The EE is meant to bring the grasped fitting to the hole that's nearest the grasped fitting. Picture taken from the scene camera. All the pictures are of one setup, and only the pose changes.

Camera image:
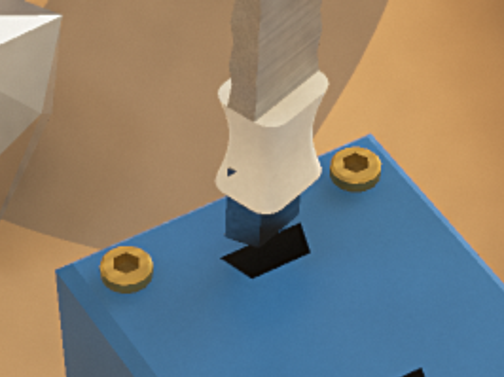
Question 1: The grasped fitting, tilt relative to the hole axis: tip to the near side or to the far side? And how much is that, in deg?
near side, 2°

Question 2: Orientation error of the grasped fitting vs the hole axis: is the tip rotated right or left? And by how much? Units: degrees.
left, 2°

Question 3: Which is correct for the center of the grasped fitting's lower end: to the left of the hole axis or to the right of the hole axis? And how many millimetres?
left, 0.6 mm

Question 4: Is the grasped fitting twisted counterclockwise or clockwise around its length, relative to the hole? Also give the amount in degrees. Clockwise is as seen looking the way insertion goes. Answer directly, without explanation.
counterclockwise, 20°

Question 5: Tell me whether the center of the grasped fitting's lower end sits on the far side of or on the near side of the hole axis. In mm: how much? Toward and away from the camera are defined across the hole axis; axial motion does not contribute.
far side, 2.2 mm
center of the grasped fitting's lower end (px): (265, 224)
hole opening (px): (270, 252)

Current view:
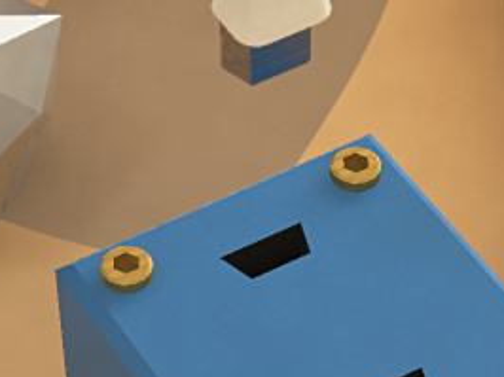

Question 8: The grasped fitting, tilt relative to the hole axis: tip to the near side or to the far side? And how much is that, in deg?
0°

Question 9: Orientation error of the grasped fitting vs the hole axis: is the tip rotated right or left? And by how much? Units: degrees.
0°

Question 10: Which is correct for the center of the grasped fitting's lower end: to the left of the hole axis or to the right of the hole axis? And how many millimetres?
left, 0.1 mm

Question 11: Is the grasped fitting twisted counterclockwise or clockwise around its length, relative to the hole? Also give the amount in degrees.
0°

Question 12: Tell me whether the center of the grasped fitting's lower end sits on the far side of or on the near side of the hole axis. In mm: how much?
far side, 0.2 mm
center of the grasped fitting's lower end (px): (270, 63)
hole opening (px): (270, 252)

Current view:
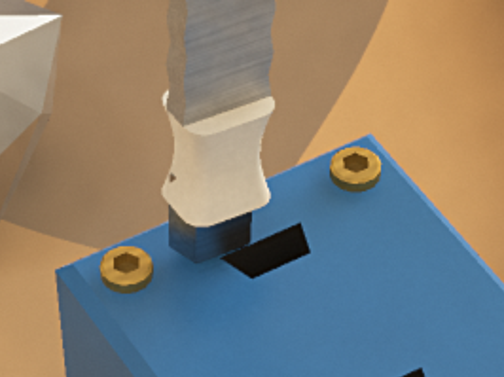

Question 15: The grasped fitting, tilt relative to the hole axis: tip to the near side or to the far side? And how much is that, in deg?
near side, 6°

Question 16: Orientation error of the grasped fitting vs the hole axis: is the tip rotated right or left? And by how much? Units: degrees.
left, 2°

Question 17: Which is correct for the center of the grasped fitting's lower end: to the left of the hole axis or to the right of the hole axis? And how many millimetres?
left, 5.8 mm

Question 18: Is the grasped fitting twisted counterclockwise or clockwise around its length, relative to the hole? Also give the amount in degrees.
0°

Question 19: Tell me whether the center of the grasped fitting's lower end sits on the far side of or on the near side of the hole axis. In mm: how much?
far side, 0.7 mm
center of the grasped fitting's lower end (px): (214, 244)
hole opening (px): (270, 252)

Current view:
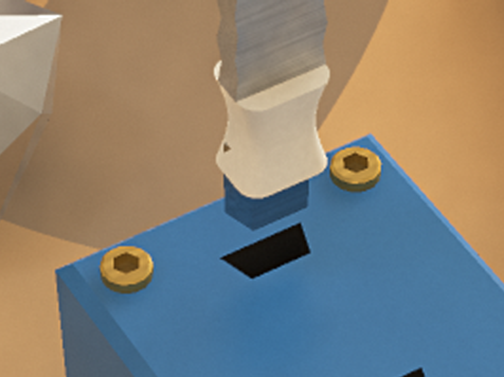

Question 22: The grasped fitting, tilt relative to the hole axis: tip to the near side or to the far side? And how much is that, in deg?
0°

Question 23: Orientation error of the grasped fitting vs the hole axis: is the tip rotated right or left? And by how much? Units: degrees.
0°

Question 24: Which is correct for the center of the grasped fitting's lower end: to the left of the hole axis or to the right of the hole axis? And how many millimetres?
0.0 mm

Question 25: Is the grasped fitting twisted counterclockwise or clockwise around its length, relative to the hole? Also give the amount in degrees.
0°

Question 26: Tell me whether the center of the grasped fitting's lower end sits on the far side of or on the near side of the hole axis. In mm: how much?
0.0 mm
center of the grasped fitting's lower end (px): (271, 208)
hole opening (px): (270, 252)

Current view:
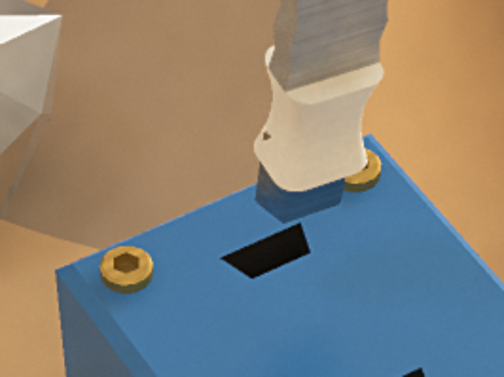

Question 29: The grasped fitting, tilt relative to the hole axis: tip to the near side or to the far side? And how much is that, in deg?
far side, 1°

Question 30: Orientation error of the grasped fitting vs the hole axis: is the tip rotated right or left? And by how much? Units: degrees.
left, 5°

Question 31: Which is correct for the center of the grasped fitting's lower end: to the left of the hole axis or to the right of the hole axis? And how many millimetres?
right, 3.1 mm

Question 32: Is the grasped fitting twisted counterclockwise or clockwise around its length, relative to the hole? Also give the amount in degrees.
clockwise, 3°

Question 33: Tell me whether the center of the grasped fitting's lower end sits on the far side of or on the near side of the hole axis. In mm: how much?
near side, 4.4 mm
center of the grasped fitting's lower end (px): (302, 202)
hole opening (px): (270, 252)

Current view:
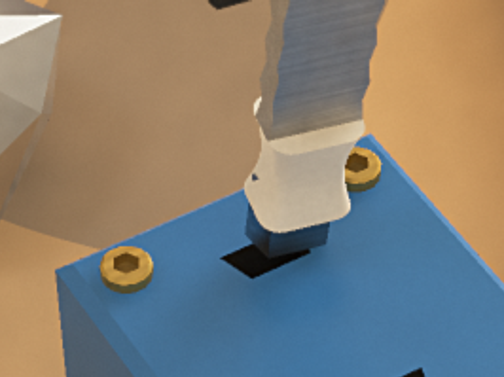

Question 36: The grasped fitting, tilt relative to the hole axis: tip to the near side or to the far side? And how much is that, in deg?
far side, 4°

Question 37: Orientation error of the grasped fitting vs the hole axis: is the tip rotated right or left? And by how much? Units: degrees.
left, 5°

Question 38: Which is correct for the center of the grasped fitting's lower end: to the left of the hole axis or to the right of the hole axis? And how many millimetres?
right, 2.0 mm

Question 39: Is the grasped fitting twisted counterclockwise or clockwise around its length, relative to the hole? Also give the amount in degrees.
clockwise, 10°

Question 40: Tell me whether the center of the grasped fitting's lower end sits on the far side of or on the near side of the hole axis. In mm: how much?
far side, 1.4 mm
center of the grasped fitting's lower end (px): (290, 239)
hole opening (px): (270, 252)
